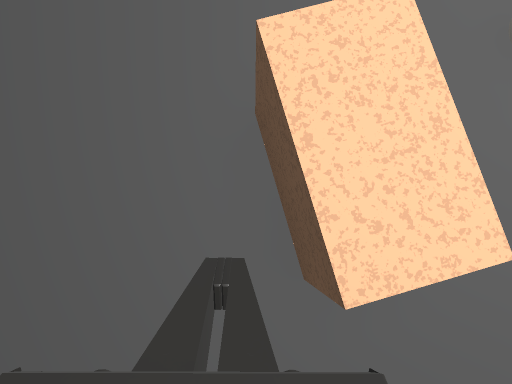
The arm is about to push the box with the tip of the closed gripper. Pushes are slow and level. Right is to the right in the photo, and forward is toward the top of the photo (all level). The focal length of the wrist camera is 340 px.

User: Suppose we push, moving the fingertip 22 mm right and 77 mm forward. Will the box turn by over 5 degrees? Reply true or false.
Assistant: true
